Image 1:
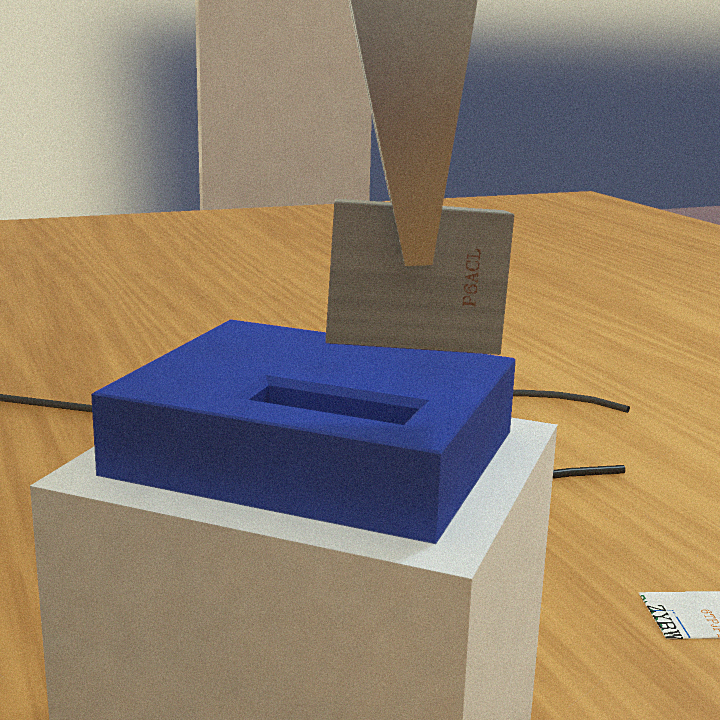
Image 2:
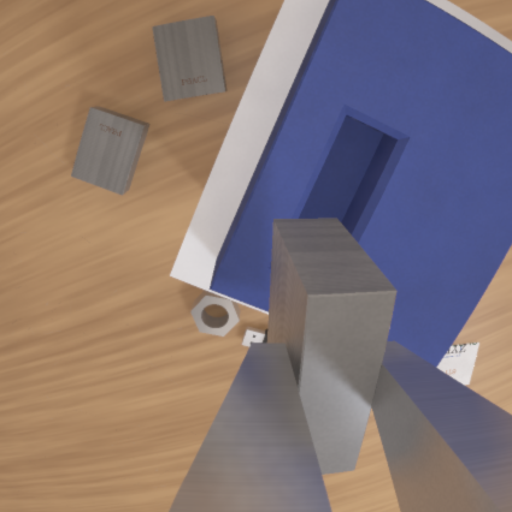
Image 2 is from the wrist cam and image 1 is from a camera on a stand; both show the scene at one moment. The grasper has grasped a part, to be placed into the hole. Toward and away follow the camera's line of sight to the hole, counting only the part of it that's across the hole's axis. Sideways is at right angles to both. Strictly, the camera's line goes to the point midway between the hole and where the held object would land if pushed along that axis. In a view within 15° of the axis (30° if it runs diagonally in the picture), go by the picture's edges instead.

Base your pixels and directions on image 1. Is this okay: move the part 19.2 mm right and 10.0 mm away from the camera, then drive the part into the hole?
Not yet. That move goes the wrong way. Swing the part's back end 2° left and 7° toward the camera, pivoting on its leading end. Roll it 22° clockwise, as seen from its back end. Shift the part 19.2 mm left and 10.0 mm away from the camera. Then slide it straight in.
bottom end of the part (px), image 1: (411, 344)
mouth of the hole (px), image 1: (331, 398)
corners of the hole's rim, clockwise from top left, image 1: (243, 395), (268, 378), (419, 401), (400, 421)
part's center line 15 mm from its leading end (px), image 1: (416, 281)
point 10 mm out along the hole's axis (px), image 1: (331, 361)
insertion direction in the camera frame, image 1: [-0.02, 0.95, 0.31]
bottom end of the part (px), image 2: (298, 303)
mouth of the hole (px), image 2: (338, 203)
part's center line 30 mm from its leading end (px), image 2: (332, 390)
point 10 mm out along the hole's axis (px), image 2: (346, 214)
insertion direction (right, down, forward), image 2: [0.03, -0.30, 0.95]
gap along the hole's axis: 18.2 mm
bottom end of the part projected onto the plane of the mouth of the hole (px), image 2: (293, 271)
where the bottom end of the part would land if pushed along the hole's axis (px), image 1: (408, 415)
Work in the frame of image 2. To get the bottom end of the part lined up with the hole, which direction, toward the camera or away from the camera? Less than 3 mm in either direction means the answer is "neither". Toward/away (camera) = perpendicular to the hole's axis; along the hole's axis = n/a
toward
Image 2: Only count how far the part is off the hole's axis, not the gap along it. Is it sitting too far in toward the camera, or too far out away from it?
Too far out away from it
